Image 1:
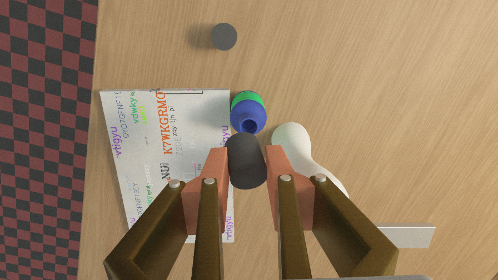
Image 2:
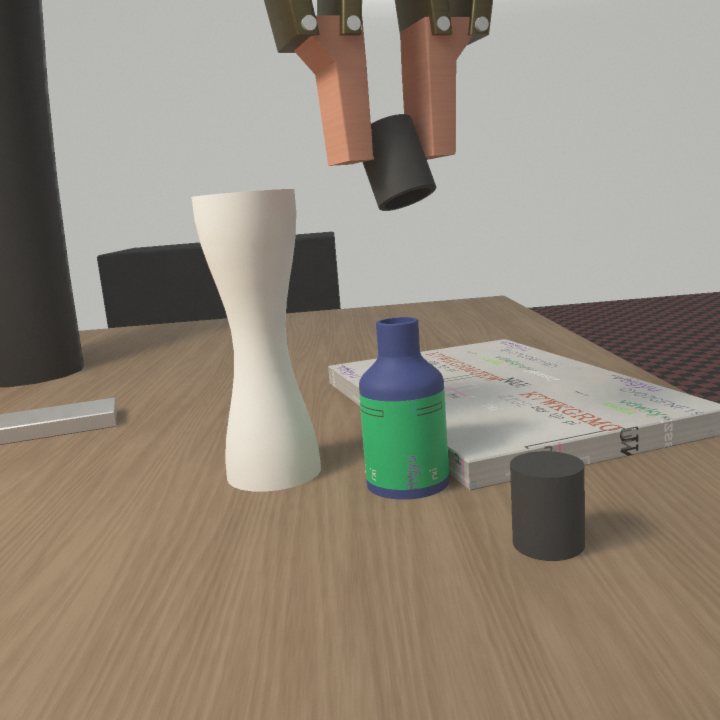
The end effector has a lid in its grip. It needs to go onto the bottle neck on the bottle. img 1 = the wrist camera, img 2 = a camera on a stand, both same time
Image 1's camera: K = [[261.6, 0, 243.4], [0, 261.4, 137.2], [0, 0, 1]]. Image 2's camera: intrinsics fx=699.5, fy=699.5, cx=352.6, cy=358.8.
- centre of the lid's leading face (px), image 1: x=241, y=145
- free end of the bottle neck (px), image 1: x=249, y=127
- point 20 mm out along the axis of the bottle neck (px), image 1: x=249, y=136
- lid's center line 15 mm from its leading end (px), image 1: x=245, y=161
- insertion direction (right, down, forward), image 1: [-0.01, -0.37, 0.93]
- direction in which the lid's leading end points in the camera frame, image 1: [-0.17, -0.65, 0.74]
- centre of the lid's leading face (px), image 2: x=407, y=198
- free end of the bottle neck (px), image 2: x=396, y=320
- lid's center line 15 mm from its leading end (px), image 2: x=394, y=160
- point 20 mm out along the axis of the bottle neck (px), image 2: x=393, y=267
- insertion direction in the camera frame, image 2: [0.08, 0.97, 0.22]
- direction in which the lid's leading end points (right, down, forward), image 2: [0.33, 0.94, -0.06]
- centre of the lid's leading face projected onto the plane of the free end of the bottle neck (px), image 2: x=415, y=319
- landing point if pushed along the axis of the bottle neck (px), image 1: x=241, y=123
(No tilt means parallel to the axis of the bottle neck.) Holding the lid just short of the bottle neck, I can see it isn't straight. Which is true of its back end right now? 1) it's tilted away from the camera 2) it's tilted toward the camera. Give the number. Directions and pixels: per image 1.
1
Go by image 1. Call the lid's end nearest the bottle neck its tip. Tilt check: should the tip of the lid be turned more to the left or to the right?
right
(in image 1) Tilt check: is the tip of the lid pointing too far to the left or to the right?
left
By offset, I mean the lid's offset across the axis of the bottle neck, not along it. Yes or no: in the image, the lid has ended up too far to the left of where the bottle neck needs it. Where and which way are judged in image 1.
Yes
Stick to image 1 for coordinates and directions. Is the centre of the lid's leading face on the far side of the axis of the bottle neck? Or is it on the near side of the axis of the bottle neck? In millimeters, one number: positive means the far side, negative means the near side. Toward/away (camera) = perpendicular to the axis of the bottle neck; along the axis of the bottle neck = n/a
-3.8
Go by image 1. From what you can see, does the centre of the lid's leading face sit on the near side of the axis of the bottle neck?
yes
